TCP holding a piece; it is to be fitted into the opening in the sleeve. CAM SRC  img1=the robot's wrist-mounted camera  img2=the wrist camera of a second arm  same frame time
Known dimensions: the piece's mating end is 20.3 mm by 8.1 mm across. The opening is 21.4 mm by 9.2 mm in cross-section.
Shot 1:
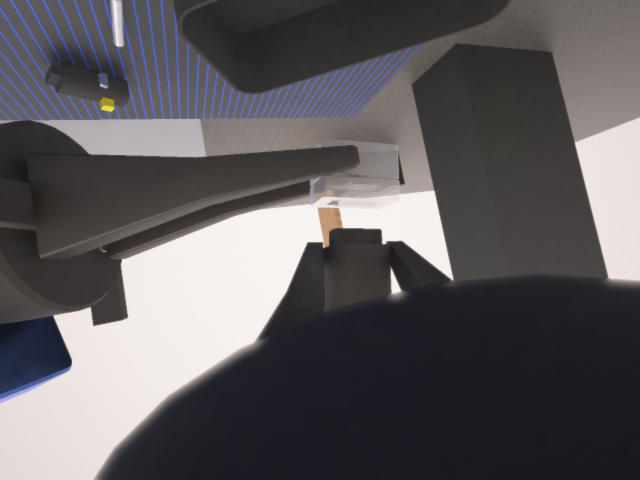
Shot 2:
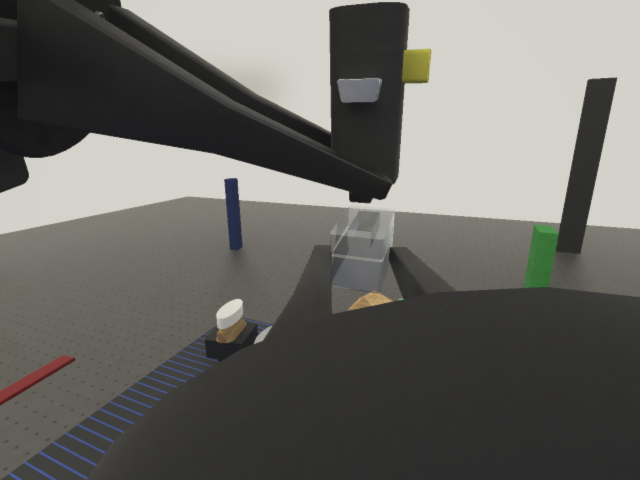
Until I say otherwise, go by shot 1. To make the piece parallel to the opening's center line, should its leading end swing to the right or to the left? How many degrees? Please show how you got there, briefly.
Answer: Leading end at (355,229)
20 mm back along its center line: (356,278)
If it were straight, that would be at (356,278)
The difference has a component of 0.2 px to the right
At about 2.46 px/mm, that's 0.2 / 2.46 = 0.1 mm
Its back end leans asin(0.1 / 20) = 0° that way
=> 0 degrees
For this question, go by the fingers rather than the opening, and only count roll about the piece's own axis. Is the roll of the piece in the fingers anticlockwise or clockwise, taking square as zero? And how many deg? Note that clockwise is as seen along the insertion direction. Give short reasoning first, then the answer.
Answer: Across its leading end, its midline runs from (332,229) to (376,229)
Square in the fingers, that would run from (331,229) to (378,228)
So it's rolled about 16° clockwise
=> 16 degrees clockwise
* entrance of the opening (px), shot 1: (353,203)
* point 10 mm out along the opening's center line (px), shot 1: (354,227)
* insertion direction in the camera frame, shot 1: [-0.02, -1.00, 0.10]
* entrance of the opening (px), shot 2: (364,220)
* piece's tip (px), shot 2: (365,195)
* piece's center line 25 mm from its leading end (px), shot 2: (366,129)
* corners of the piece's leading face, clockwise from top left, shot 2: (360,187), (378,188), (370,203), (349,202)
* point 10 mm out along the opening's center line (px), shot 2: (365,197)
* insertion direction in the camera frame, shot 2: [0.03, 0.90, 0.43]
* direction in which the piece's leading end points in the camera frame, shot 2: [0.03, 0.90, 0.42]
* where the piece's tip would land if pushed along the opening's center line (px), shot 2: (364,220)
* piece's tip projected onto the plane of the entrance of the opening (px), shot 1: (354,203)
